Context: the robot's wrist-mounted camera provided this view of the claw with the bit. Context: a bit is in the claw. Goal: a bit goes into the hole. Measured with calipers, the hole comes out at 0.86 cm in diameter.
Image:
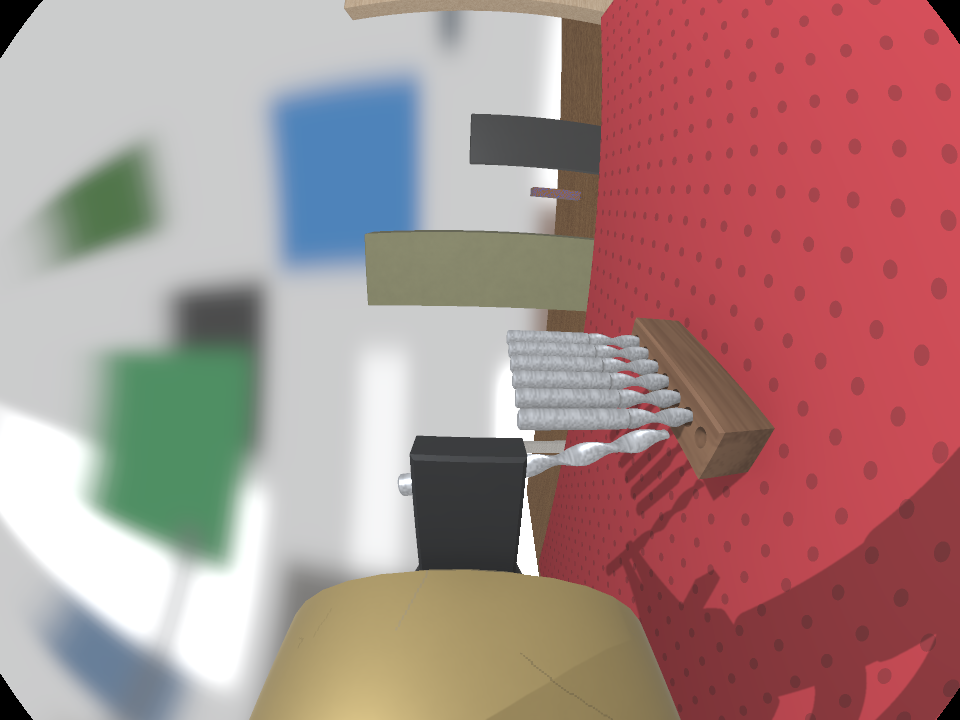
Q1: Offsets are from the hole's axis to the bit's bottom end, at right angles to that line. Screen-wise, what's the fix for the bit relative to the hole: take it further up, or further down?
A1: Take it further down on the screen.
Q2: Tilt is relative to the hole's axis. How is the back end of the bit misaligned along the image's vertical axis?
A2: Tilted down
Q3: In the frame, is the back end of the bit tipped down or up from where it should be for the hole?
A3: down
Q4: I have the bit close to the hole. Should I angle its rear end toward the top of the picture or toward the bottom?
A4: Top
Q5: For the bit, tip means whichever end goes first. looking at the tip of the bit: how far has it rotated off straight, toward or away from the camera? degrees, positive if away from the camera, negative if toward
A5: -6°
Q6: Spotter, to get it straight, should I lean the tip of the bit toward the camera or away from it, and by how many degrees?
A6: Away from the camera, 6°
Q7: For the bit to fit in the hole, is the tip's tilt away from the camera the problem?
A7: No
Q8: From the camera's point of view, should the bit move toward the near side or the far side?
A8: Toward the far side.
